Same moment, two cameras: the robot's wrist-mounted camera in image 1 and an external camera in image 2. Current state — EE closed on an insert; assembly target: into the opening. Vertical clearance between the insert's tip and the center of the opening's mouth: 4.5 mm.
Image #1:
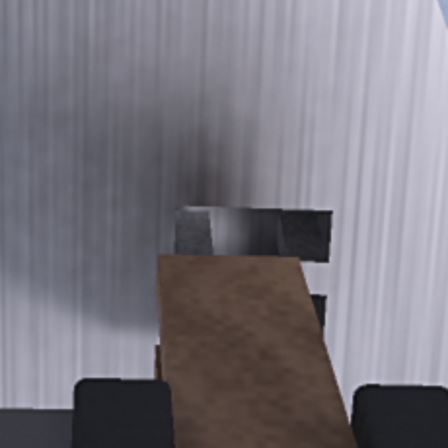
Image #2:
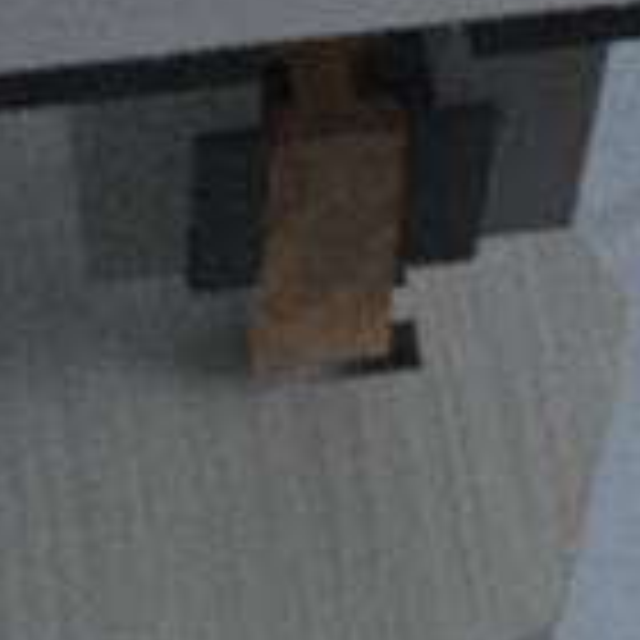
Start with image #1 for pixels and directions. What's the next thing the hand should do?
Swing the insert's tail end 3.9 deg away from the camera, pivoting on its tip. Move the insert 2.7 mm right and 0.9 mm toward the camera. Then push it straight in.
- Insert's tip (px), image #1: (225, 319)
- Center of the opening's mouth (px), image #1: (250, 276)
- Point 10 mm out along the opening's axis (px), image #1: (262, 350)
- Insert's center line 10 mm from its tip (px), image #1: (238, 393)
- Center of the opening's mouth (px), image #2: (336, 311)
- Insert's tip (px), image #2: (311, 305)
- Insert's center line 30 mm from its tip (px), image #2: (320, 117)
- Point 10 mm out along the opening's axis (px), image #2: (338, 259)
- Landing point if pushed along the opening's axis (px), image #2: (311, 328)
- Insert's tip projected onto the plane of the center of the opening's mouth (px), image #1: (221, 288)
